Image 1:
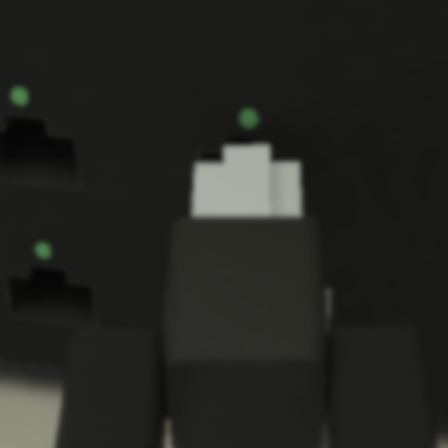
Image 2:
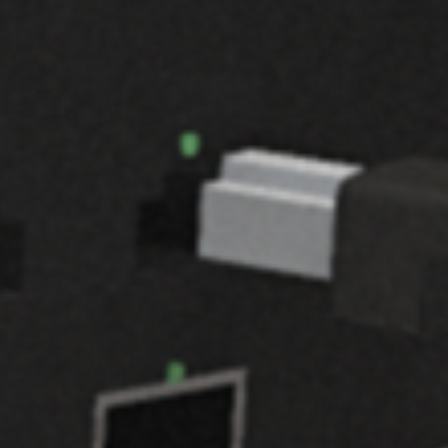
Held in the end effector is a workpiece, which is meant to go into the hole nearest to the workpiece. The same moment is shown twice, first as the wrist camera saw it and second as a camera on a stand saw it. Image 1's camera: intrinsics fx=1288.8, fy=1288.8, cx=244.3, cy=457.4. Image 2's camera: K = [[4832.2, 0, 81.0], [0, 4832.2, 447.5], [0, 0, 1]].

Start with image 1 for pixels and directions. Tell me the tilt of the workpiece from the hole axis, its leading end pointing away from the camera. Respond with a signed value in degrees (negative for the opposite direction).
4

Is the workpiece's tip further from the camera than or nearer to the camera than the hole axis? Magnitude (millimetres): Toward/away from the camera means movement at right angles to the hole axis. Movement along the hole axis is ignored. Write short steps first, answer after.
Image 1: leading end at [247, 187], hole at [249, 181]
Image 2: leading end at [231, 212], hole at [181, 232]
Let g be the gap along the axis, d the offset away from image 1's camera, and s the offset to the right in image 1
s ≈ 0.0 mm
In image 1 it looks 0.7 mm out along the axis: 0.58 g + 0.82 d = 0.7
In image 2 it looks 4.1 mm out along the axis: 0.75 g - 0.02 d + 0.66 s = 4.1
Solving: g = 5.4 mm, d = -3.0 mm
Answer: 3.0 mm nearer

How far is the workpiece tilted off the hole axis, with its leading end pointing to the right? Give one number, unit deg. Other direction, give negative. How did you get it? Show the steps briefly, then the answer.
Leading end at [247, 187]
30 mm back along its center line: [246, 357]
If it were straight, that would be at [185, 356]
The difference has a component of 57.6 px to the right
At about 10.23 px/mm, that's 57.6 / 10.23 = 5.6 mm
Its back end leans asin(5.6 / 30) = 11° that way, so its leading end points to the left
Answer: -11
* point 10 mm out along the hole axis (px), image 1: [232, 230]
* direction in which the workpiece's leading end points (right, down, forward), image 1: [0.01, -0.70, 0.71]
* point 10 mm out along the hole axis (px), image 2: [259, 252]
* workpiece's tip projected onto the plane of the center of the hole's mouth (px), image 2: [189, 201]
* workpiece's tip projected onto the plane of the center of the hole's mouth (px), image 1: [256, 161]
